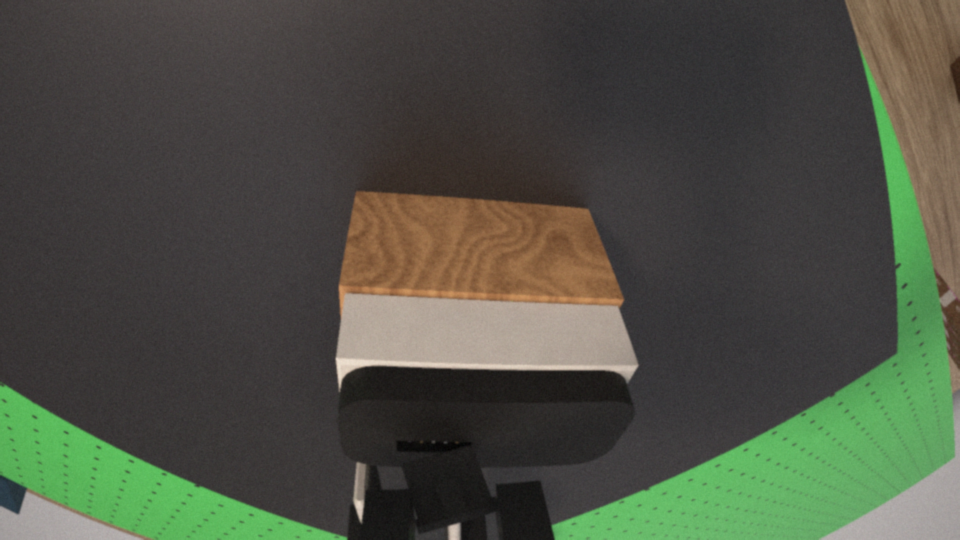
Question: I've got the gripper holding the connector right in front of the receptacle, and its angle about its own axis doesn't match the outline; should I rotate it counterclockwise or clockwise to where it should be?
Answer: Rotate it 8° clockwise.
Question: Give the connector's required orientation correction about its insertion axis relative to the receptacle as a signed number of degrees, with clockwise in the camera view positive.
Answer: 8°
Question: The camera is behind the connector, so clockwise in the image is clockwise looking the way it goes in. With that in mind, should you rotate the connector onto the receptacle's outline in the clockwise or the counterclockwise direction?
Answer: Rotate it in the clockwise direction.
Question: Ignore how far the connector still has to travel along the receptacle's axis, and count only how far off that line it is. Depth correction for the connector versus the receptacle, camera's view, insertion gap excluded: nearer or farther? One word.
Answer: nearer
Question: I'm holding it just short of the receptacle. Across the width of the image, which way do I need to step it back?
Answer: To the left.
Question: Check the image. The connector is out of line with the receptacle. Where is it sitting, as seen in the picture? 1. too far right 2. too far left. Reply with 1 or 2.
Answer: 1
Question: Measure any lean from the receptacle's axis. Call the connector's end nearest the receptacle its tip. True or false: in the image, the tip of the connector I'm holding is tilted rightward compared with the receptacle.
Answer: False
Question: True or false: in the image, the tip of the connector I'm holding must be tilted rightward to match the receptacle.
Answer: True
